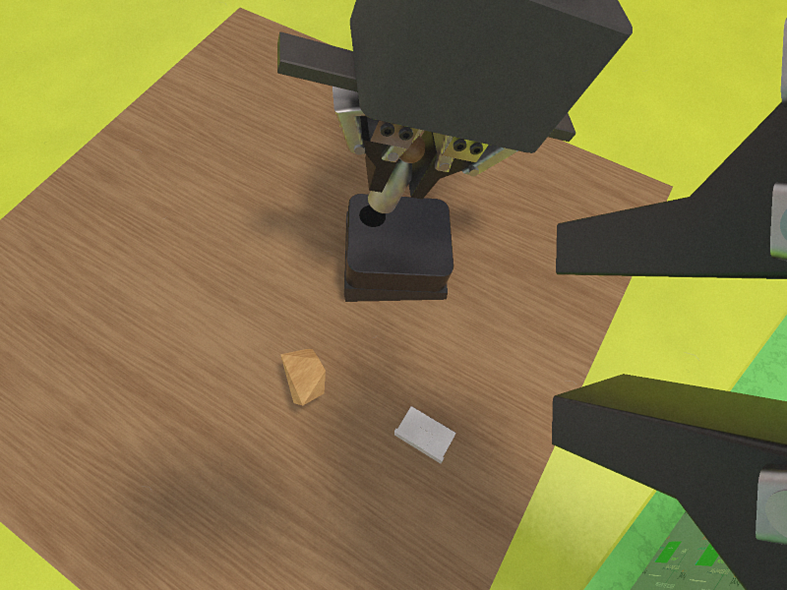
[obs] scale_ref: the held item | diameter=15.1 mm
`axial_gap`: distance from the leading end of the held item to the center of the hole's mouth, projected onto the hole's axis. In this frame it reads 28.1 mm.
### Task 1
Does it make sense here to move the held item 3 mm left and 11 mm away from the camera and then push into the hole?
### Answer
No. Tilt the held item's back end 13° left and 6° toward the camera, pivoting on its leading end. Then make that move, and slide it straight in.
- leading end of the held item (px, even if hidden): (381, 202)
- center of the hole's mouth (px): (372, 215)
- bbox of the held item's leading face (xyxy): [368, 191, 393, 213]
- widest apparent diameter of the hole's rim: 27 px
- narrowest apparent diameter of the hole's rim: 22 px
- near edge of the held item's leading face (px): (380, 212)
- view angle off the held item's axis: 45°
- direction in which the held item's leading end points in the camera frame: [-0.36, 0.49, 0.80]
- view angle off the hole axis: 35°
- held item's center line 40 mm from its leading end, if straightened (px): (391, 148)
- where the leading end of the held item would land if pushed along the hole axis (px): (375, 232)
